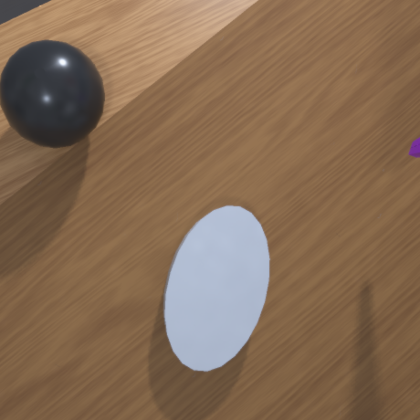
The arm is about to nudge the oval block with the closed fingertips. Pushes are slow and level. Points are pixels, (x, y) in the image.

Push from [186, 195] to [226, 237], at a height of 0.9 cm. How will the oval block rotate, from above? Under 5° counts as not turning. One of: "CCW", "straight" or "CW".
CW
